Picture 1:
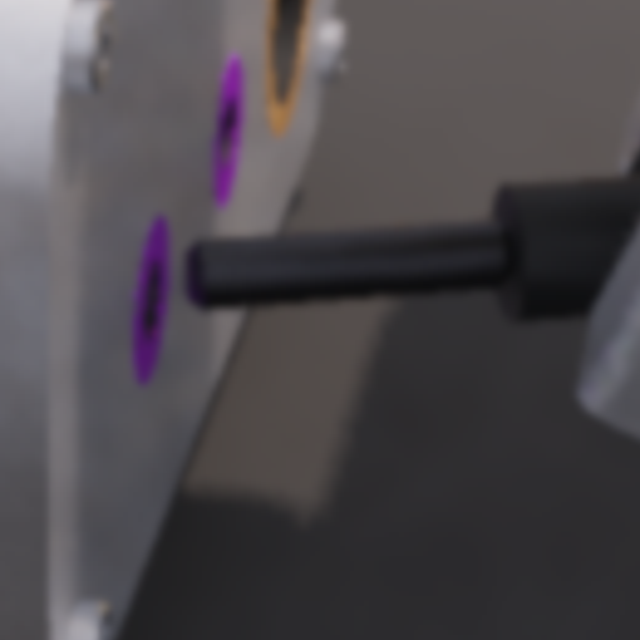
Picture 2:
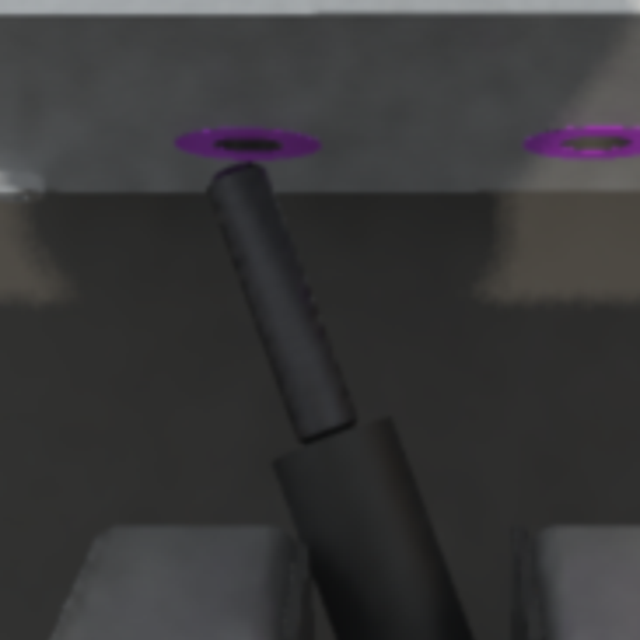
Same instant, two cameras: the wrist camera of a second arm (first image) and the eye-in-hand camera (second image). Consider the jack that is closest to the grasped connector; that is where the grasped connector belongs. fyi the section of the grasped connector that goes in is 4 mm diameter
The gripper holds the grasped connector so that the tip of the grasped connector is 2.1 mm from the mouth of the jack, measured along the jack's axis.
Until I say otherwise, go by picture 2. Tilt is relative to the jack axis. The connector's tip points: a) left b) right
a
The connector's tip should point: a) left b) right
b
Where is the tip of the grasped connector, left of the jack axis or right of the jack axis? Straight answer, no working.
left
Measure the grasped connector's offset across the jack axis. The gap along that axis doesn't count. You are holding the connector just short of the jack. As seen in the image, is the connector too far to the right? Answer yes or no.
No
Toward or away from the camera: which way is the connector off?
Toward the camera
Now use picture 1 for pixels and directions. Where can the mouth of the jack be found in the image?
(151, 300)
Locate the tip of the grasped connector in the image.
(187, 276)
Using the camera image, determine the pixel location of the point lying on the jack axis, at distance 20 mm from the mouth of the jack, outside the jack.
(513, 328)
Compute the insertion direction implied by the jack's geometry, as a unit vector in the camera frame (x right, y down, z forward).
[-1.00, -0.08, 0.00]
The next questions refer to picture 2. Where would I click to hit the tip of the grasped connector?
(232, 170)
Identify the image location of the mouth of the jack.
(248, 144)
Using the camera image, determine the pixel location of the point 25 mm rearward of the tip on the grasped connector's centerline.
(371, 547)
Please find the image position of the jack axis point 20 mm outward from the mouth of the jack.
(243, 457)
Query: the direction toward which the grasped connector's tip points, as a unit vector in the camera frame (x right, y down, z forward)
[-0.35, -0.93, 0.13]
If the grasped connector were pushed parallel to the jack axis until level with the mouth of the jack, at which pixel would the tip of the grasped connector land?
(233, 137)
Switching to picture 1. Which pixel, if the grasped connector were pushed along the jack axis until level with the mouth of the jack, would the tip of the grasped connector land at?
(149, 273)
